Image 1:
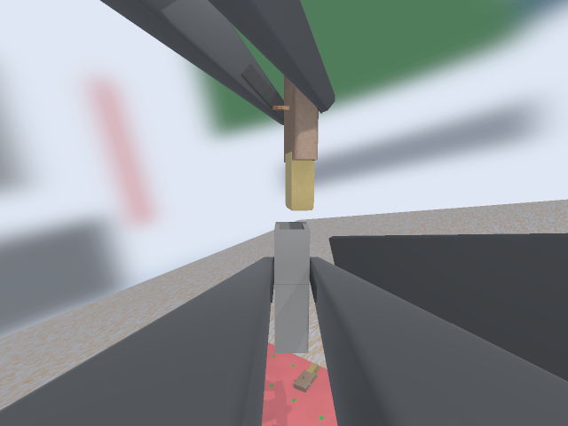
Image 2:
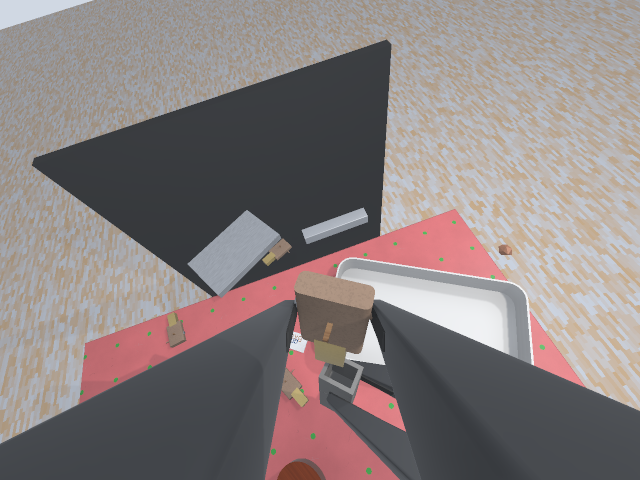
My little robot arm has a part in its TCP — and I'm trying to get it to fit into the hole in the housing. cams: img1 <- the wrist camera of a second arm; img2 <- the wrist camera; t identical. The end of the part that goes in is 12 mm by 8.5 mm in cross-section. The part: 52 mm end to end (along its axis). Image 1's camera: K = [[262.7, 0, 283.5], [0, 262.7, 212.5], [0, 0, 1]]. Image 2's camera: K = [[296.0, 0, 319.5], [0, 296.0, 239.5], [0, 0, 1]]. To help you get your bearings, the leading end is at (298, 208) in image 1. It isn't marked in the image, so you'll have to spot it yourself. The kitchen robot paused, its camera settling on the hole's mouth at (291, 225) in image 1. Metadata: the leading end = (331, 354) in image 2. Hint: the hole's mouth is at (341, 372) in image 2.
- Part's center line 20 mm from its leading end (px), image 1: (299, 156)
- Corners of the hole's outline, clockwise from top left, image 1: (280, 222), (302, 222), (304, 229), (279, 229)
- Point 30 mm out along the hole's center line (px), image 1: (291, 143)
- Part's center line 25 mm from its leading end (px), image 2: (332, 328)
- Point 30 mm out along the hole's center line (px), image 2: (344, 344)
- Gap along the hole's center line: 5.6 mm
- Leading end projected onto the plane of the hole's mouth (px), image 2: (331, 359)
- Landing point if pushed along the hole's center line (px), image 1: (298, 222)

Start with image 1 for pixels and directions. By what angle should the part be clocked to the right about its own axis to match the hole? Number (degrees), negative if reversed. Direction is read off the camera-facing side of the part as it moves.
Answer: -10

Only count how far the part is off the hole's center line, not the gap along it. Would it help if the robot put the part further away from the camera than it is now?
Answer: No

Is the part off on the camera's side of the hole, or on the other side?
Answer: the other side

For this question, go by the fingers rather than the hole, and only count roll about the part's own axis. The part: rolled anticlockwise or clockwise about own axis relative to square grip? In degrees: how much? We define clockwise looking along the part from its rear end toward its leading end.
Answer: 16° clockwise

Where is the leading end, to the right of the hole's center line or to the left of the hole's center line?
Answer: Right

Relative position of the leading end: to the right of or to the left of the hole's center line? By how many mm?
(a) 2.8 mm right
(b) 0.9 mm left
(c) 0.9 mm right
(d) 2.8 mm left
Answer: a
